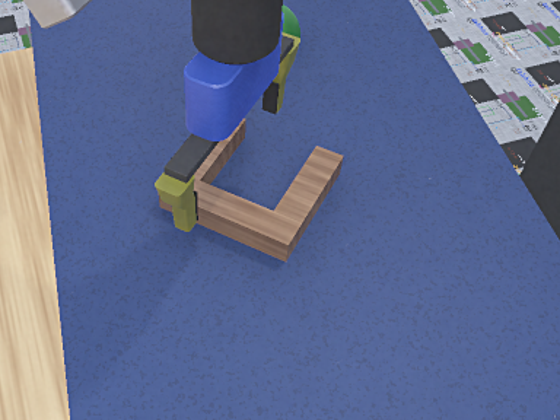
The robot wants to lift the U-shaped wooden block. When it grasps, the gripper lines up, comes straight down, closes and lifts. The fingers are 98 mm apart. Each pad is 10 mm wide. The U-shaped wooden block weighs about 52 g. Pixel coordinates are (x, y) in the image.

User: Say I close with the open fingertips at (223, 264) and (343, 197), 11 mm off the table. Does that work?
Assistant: No.
